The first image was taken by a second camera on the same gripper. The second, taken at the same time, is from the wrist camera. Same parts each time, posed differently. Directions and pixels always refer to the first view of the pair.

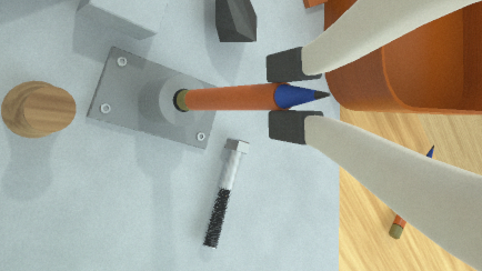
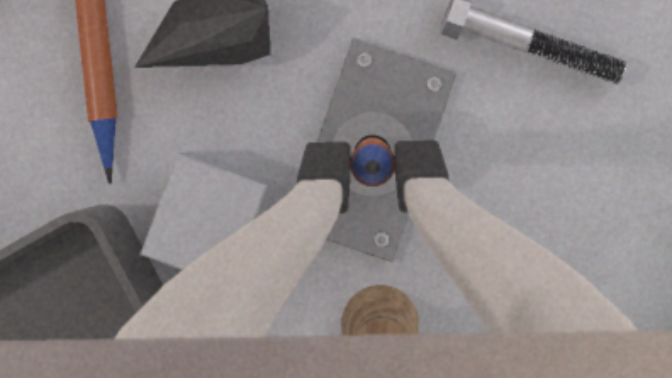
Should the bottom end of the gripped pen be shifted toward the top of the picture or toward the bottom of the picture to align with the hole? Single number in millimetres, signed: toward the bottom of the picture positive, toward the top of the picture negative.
0

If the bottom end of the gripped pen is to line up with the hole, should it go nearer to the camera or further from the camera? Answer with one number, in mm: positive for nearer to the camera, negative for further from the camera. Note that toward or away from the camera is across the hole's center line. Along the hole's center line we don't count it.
0
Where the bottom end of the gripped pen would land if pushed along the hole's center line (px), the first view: [184, 100]
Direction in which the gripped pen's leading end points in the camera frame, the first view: [-0.64, 0.05, 0.77]
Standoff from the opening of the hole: 1 mm

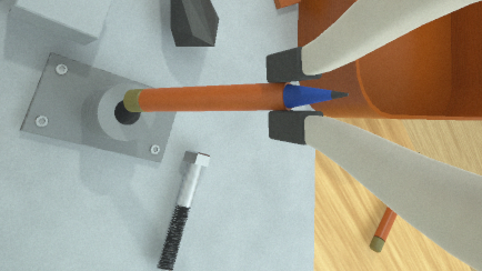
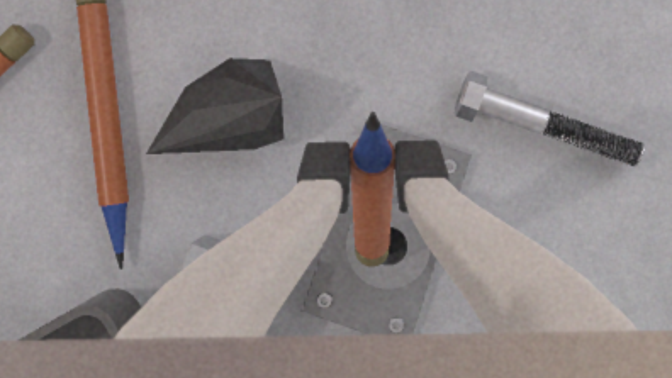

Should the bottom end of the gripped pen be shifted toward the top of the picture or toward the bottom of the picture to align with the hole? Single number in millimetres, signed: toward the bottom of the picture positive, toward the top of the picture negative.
4

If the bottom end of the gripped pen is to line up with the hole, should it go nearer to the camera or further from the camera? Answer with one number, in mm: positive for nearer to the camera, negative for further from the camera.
-1
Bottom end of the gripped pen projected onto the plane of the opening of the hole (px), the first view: [126, 100]
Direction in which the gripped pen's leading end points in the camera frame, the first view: [-0.89, 0.04, 0.45]
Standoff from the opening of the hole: 5 mm

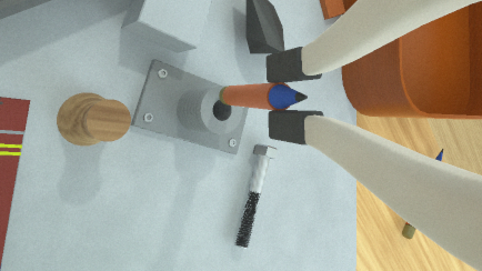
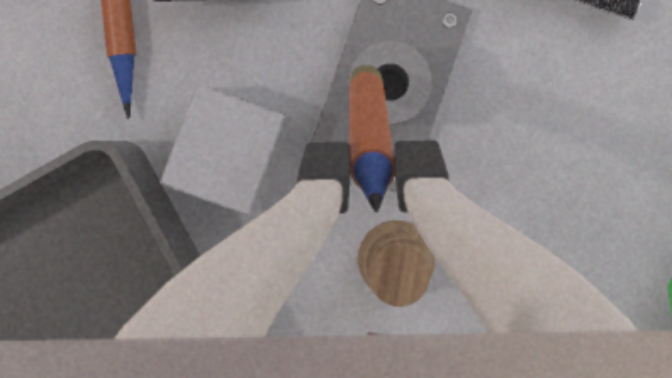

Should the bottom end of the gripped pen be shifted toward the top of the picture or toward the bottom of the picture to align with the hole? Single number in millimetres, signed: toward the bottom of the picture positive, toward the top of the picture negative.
7

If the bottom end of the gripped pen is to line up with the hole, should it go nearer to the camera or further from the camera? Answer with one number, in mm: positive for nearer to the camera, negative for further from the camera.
0
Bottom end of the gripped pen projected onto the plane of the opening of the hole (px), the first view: [222, 95]
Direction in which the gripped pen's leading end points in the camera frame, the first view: [-0.37, 0.02, 0.93]
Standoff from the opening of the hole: 5 mm

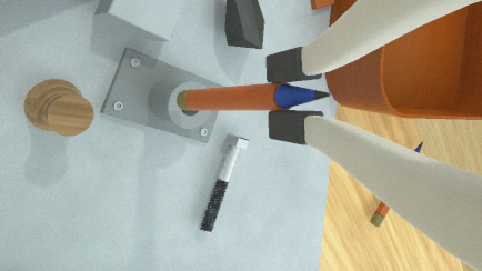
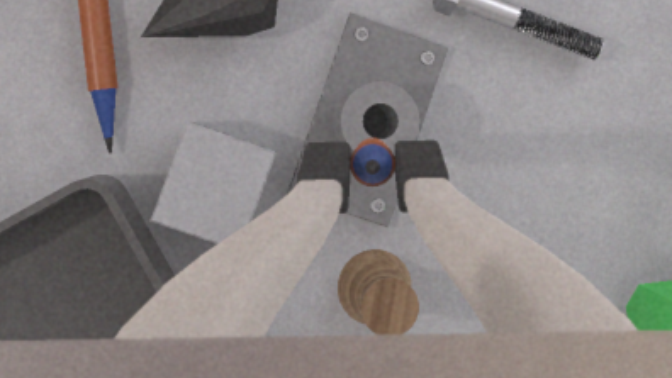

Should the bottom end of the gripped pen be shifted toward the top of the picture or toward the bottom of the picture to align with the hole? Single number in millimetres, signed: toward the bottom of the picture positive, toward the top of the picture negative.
1

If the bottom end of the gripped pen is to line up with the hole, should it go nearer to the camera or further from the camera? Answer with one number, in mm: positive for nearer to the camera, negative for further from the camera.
-10
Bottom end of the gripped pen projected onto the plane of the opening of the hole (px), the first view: [173, 97]
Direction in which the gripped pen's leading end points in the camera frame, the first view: [-0.64, 0.05, 0.77]
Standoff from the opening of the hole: 12 mm

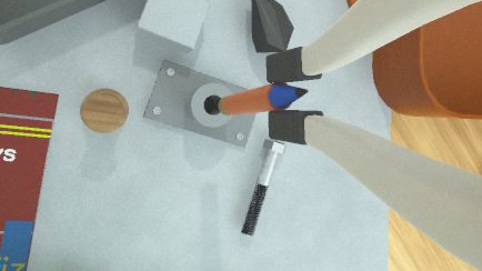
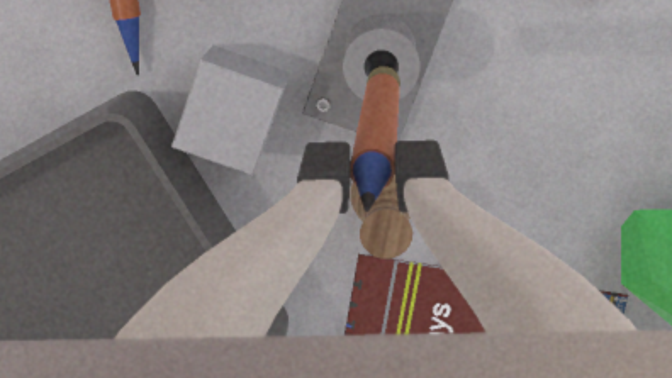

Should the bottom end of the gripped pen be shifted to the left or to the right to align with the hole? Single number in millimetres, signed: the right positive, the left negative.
-1

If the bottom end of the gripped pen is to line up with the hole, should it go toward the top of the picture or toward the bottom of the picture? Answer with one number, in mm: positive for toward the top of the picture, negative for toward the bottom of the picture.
0
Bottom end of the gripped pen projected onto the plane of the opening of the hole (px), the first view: [216, 105]
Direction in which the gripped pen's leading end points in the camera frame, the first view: [-0.37, 0.10, 0.92]
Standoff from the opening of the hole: 23 mm

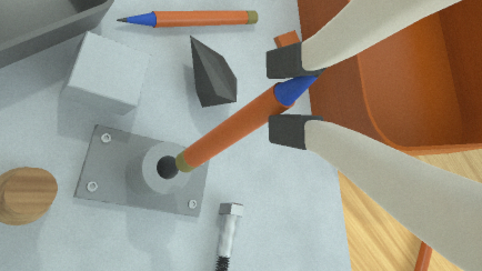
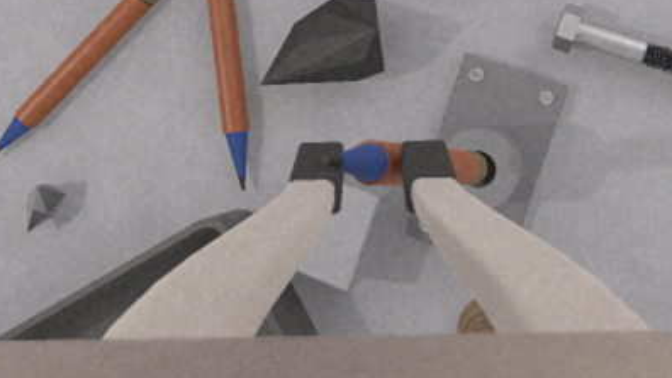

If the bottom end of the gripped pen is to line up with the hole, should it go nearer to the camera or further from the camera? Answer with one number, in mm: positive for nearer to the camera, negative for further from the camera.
1
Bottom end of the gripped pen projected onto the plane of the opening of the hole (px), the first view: [171, 166]
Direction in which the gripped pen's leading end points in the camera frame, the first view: [-0.62, 0.44, 0.65]
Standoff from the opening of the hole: 14 mm
